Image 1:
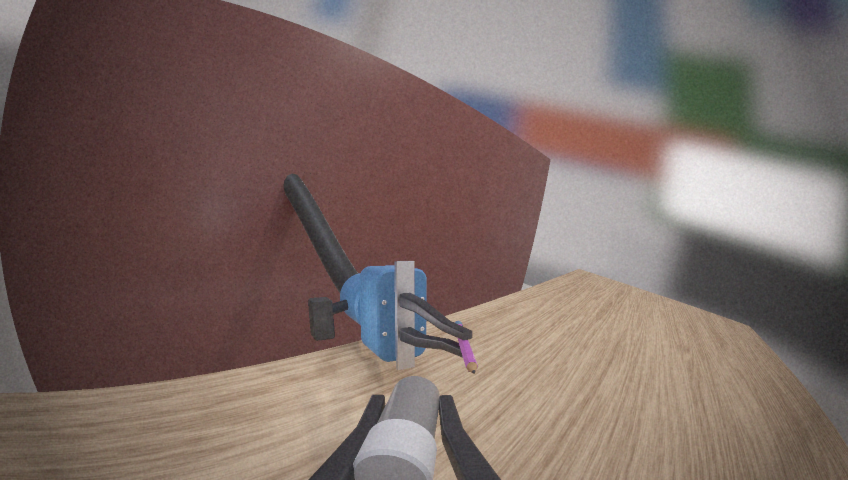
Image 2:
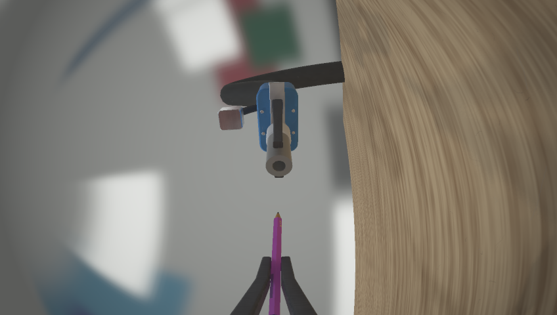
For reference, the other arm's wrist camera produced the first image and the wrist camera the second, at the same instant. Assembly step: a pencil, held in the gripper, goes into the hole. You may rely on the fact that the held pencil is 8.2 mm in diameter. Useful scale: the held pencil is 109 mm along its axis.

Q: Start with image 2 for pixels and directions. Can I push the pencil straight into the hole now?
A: No. Tilt the pencil's rear end 5° away from the camera, pivoting on its leading end. Move the pencil 31.8 mm toward the camera. Then push it straight in.
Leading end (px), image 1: (474, 373)
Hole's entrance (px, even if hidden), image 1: (416, 397)
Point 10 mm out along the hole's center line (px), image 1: (418, 389)
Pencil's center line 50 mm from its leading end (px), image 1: (465, 345)
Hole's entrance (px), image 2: (279, 166)
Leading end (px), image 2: (278, 212)
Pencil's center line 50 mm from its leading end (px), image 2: (276, 257)
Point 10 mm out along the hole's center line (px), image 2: (279, 173)
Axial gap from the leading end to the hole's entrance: 29.8 mm
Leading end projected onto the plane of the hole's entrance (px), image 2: (277, 190)
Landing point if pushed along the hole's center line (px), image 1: (476, 395)
